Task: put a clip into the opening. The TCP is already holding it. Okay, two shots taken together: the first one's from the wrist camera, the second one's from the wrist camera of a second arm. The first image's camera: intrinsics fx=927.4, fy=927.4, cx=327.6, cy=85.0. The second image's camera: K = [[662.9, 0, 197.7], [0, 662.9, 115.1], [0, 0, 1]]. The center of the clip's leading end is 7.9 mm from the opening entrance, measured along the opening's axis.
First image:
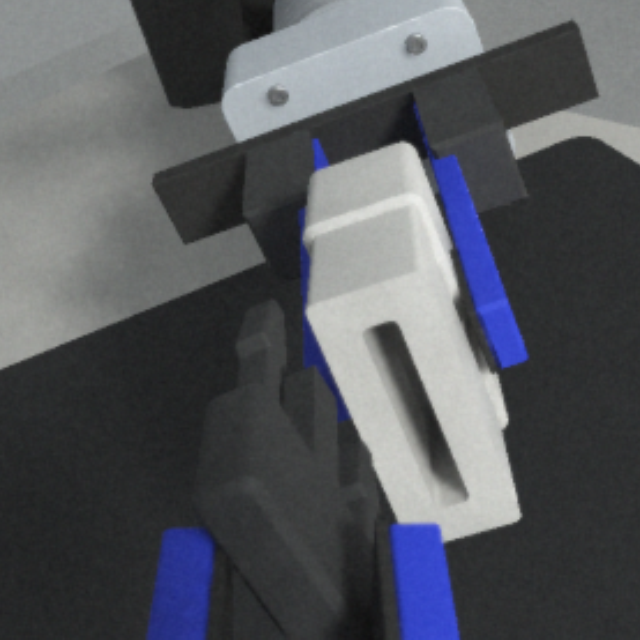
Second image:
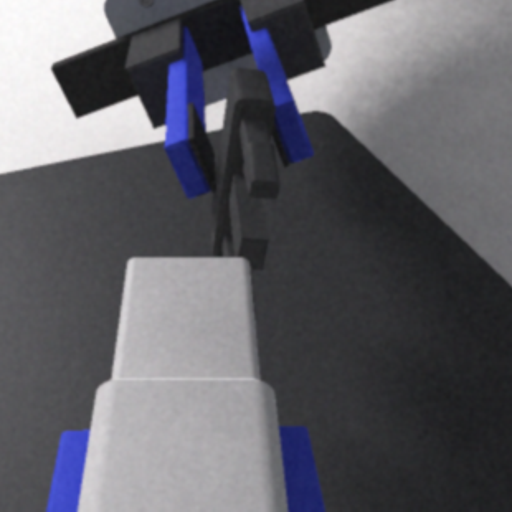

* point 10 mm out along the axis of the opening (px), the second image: (190, 315)
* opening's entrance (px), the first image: (417, 417)
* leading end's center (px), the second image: (252, 256)
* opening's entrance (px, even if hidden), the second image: (189, 363)
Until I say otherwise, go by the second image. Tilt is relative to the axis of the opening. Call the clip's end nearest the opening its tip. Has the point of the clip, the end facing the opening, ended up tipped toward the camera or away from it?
Toward the camera
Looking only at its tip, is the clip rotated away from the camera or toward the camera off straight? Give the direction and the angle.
Toward the camera, 3.0°
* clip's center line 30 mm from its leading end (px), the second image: (238, 157)
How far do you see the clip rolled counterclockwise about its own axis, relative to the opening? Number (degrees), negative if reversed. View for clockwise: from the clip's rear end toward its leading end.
6.2
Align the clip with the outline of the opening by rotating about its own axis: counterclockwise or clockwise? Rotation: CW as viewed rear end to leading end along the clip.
clockwise
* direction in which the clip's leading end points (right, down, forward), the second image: [0.02, 0.46, -0.89]
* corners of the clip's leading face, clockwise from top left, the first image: (243, 311), (273, 297), (373, 456), (344, 467)
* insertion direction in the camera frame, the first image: [0.03, -0.31, 0.95]
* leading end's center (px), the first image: (310, 386)
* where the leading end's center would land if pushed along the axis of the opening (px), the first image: (313, 351)
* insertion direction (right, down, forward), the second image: [0.00, 0.50, -0.86]
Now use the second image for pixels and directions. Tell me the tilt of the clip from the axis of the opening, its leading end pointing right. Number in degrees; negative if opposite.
1.3
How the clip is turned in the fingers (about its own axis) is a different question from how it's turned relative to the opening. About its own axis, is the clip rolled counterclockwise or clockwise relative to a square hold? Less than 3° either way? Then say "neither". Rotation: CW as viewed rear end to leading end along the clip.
counterclockwise
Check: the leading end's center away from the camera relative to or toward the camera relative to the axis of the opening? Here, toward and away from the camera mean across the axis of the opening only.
toward
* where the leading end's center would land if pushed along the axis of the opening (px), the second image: (256, 293)
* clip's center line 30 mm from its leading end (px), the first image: (309, 582)
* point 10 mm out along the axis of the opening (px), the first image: (422, 467)
